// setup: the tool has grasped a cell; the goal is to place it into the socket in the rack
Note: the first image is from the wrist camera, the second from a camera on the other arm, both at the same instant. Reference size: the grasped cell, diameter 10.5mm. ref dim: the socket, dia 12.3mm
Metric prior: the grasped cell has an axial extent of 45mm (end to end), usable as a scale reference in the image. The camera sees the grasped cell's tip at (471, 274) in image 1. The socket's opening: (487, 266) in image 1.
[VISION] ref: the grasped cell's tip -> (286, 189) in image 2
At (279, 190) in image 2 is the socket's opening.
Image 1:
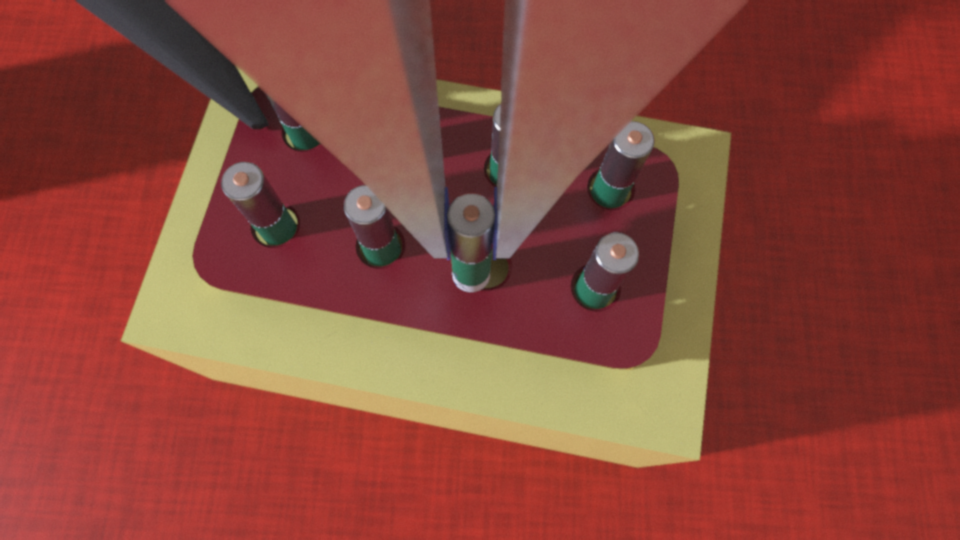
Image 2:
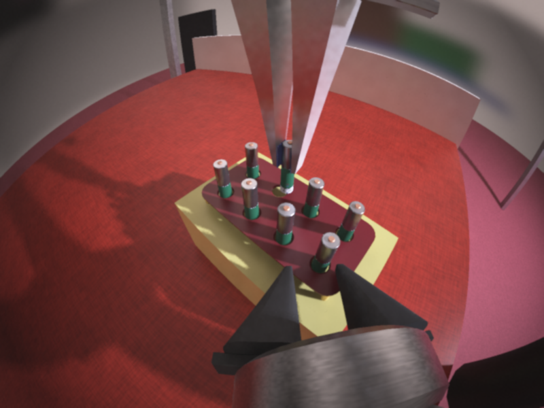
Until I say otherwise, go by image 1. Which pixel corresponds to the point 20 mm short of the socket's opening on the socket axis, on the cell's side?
(489, 241)

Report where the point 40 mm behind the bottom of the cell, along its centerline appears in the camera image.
(471, 221)

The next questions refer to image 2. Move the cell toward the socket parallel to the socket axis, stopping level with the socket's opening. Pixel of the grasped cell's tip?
(286, 190)

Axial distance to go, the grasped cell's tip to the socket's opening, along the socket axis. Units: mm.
1.6 mm

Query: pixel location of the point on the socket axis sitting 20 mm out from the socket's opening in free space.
(280, 172)

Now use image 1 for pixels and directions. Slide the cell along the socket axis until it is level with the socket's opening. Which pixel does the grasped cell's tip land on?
(471, 276)
